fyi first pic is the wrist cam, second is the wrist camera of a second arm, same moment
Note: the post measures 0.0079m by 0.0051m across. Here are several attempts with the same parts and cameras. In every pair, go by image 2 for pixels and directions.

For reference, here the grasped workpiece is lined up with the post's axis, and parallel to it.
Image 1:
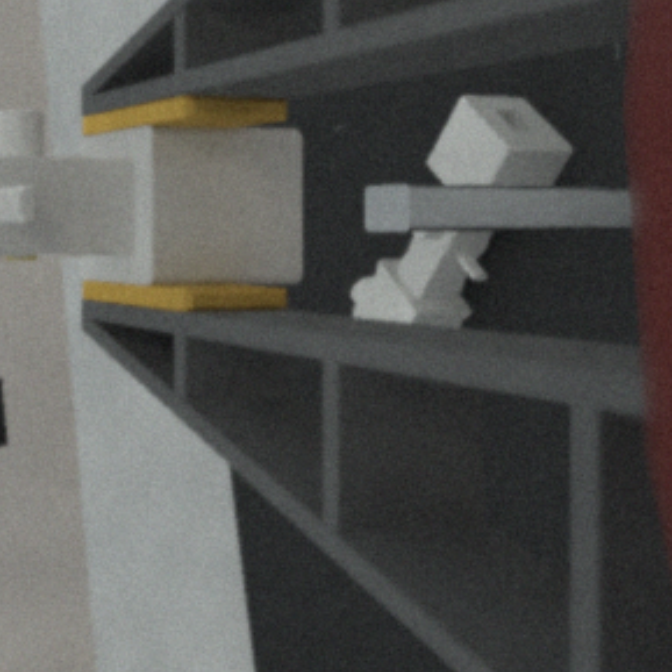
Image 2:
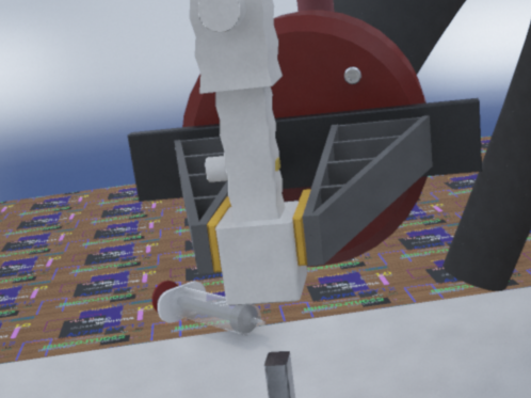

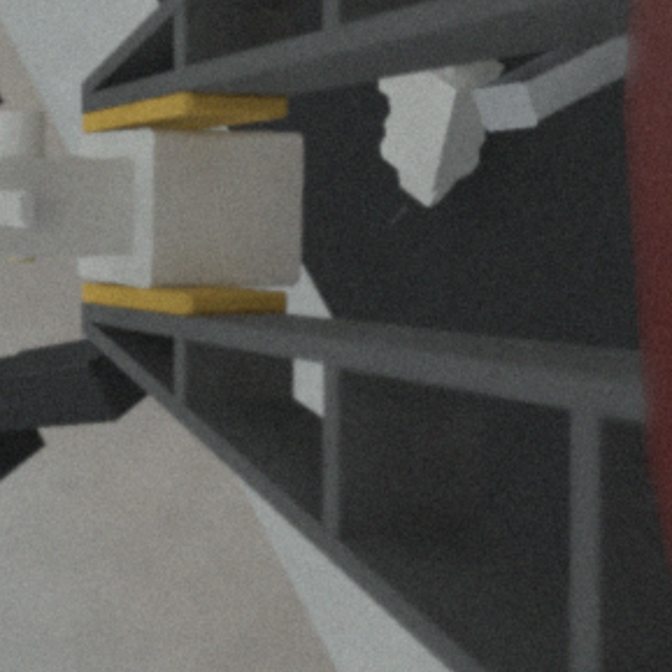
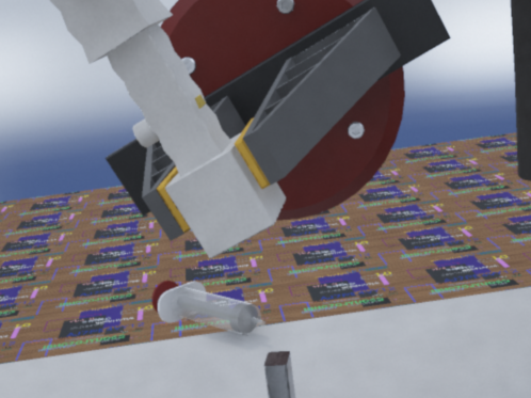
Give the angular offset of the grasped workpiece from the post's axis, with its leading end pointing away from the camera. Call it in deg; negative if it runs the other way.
-2

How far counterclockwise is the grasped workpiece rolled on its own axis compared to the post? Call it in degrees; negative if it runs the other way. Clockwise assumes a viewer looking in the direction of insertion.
-2

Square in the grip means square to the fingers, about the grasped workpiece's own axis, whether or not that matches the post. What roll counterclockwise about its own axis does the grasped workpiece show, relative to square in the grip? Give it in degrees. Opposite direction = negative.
-2

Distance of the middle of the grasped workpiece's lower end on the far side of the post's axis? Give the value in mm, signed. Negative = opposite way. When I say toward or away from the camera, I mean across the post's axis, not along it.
-4
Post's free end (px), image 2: [277, 358]

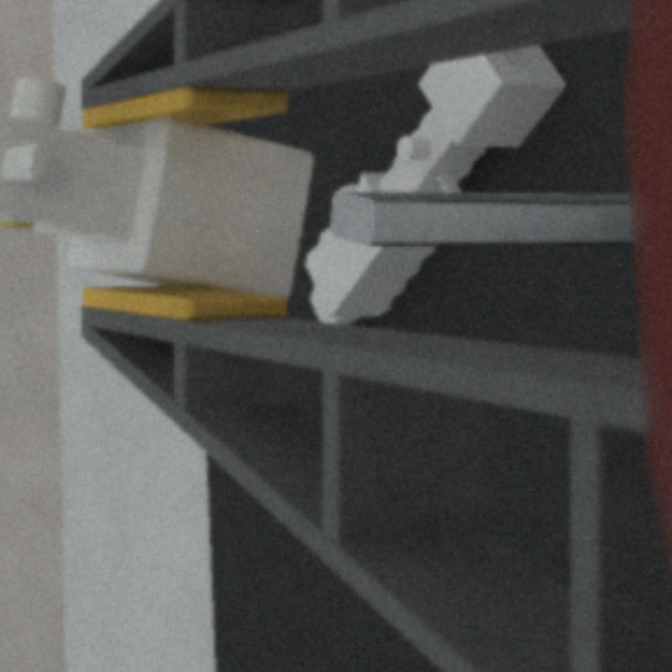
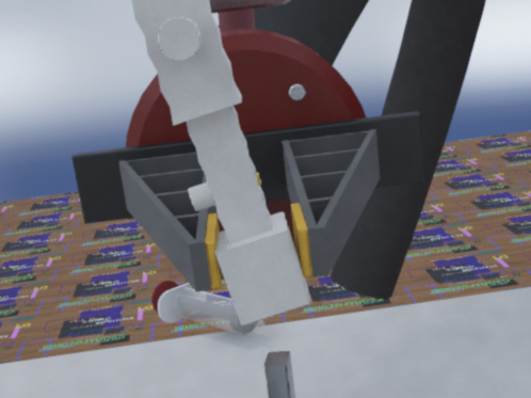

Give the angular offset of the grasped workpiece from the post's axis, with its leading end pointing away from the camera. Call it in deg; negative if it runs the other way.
-2

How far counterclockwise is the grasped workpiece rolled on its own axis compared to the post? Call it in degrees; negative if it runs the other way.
+9

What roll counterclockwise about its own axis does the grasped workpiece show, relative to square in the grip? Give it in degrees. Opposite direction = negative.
0

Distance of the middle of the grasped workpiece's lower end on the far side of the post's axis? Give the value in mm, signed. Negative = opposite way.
+1
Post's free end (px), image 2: [277, 358]

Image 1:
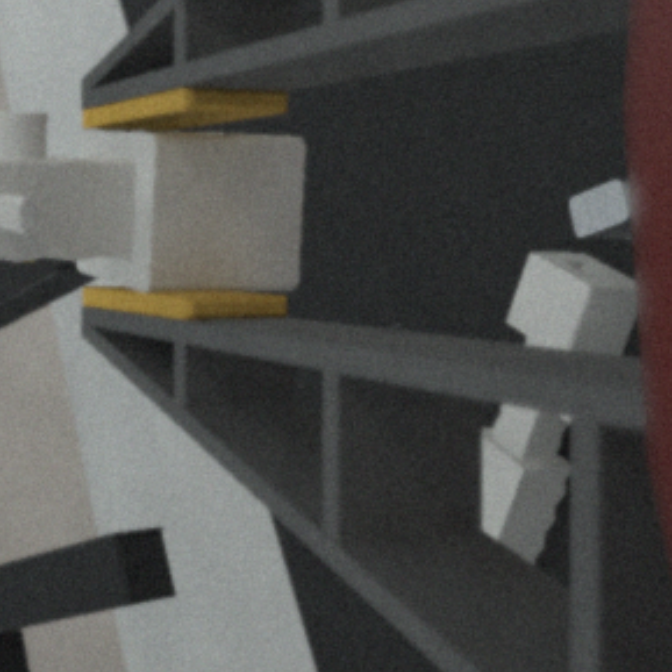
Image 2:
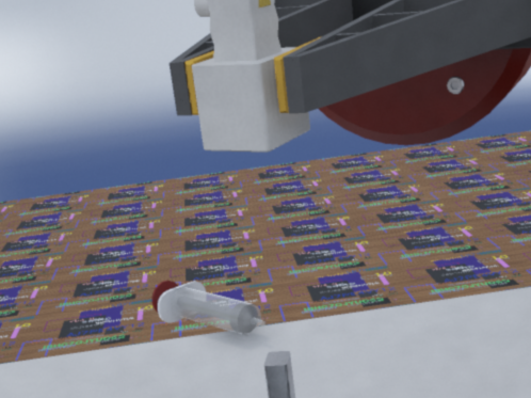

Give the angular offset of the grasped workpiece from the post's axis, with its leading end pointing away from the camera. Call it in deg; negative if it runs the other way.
+4

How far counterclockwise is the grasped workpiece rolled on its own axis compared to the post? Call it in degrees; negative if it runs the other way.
-23

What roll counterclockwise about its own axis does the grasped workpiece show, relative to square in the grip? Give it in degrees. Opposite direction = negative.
-6

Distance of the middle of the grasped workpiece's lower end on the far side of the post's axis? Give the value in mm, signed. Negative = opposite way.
0
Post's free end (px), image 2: [277, 358]

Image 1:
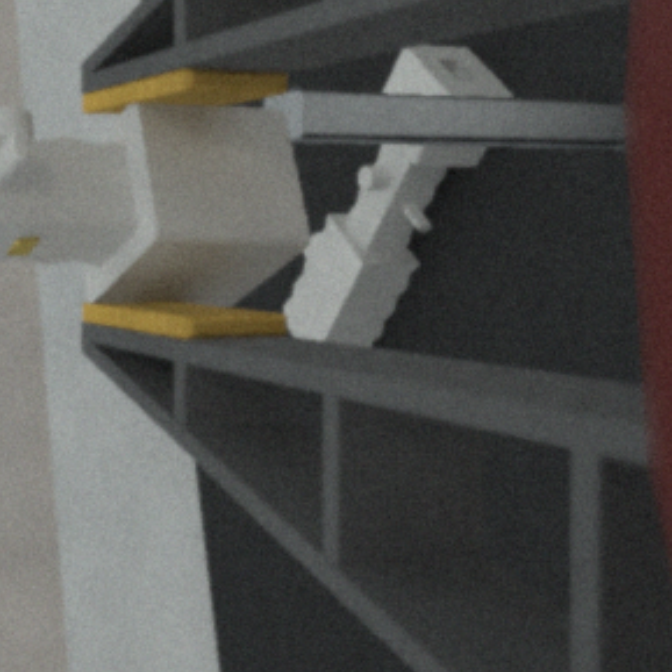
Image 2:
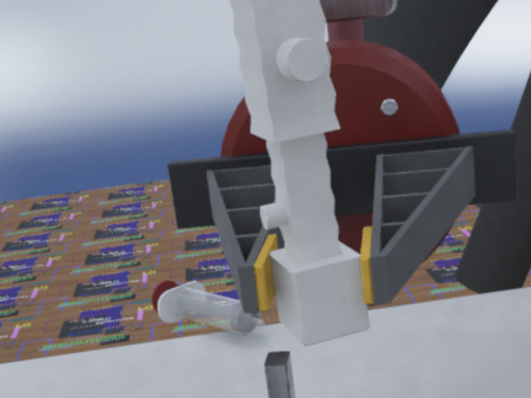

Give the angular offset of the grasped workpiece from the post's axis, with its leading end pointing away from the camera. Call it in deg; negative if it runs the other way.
+1

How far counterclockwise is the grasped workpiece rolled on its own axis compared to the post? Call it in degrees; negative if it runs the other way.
+24

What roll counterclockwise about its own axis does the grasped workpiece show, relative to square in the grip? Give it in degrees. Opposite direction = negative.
+24

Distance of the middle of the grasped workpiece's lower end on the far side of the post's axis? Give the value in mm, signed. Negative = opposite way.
+2
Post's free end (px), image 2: [277, 358]
